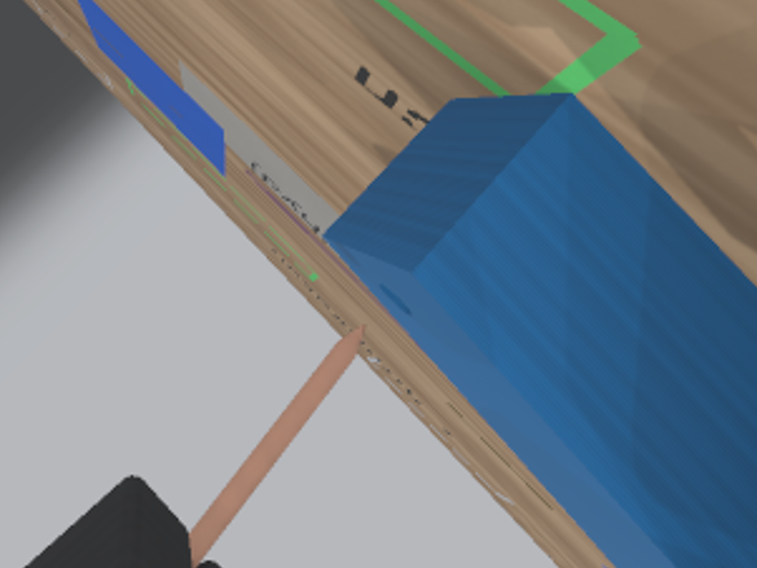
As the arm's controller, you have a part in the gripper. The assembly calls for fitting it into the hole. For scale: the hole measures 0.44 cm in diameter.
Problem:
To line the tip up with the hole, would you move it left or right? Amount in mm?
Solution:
0.5 mm right
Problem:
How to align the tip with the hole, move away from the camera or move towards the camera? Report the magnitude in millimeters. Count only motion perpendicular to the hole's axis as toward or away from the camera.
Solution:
1.2 mm towards
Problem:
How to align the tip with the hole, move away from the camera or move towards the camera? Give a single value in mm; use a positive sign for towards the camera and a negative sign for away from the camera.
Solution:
1.2
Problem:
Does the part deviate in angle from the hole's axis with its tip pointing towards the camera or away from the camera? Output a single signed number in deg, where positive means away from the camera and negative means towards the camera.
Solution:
3.6
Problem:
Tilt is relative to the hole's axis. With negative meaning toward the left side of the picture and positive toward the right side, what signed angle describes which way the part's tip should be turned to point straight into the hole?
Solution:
+3.6°
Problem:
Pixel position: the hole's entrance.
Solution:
(395,299)
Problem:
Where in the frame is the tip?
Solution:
(365,324)
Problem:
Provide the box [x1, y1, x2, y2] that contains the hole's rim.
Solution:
[379, 283, 412, 315]
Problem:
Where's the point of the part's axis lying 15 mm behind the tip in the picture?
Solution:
(280,435)
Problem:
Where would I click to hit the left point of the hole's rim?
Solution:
(379,284)
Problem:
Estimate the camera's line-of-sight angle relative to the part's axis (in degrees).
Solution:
78.6
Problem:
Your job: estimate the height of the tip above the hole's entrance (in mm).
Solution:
4.3
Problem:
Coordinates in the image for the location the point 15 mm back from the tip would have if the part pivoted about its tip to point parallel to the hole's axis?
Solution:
(274,427)
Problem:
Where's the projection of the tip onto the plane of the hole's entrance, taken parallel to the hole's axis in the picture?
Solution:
(389,297)
